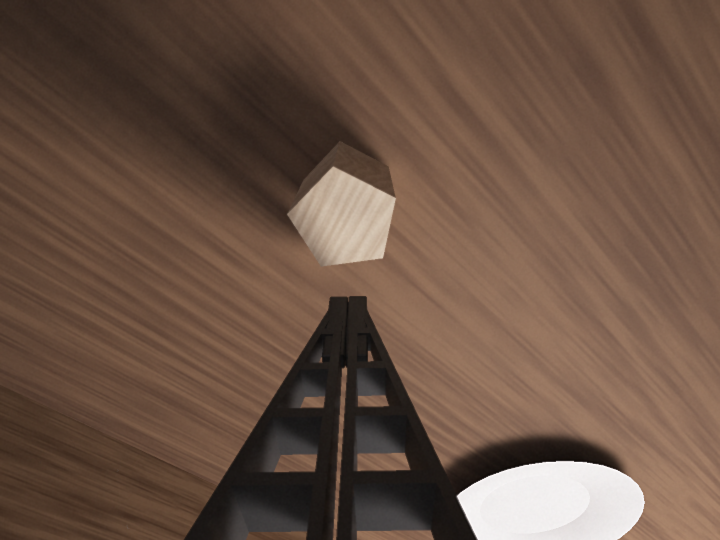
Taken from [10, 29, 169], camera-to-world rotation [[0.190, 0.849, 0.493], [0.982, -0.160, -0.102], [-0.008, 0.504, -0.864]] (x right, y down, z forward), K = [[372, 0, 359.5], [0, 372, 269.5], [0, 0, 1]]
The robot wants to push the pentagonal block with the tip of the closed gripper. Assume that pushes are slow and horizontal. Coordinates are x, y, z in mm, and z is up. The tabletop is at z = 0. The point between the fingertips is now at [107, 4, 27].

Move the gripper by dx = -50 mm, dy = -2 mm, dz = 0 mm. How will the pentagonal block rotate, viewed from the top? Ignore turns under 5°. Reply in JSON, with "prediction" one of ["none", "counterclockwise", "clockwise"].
{"prediction": "clockwise"}

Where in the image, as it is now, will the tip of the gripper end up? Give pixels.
[318, 201]

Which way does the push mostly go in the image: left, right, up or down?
up

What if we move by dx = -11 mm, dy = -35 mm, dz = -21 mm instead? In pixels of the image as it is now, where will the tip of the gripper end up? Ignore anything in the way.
[279, 271]

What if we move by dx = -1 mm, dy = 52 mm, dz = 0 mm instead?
[461, 282]

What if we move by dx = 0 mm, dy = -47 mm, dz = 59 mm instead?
[208, 424]

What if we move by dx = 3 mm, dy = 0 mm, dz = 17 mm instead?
[348, 331]
